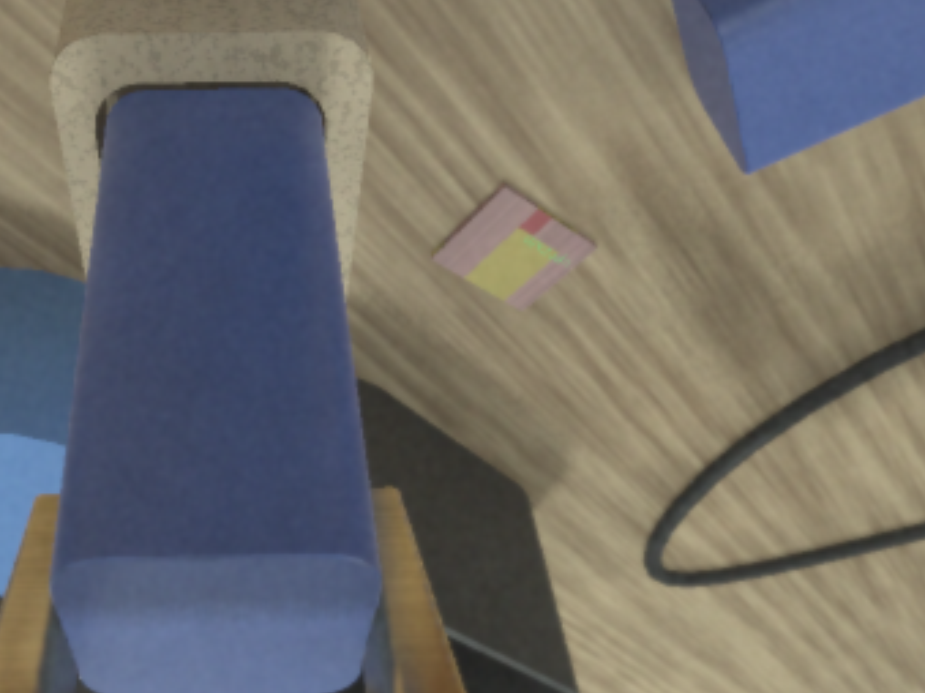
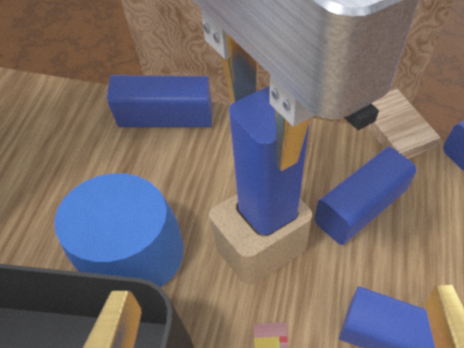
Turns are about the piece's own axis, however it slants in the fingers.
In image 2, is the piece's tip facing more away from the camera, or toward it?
Away
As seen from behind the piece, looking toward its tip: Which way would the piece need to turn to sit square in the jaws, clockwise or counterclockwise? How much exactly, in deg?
0 deg
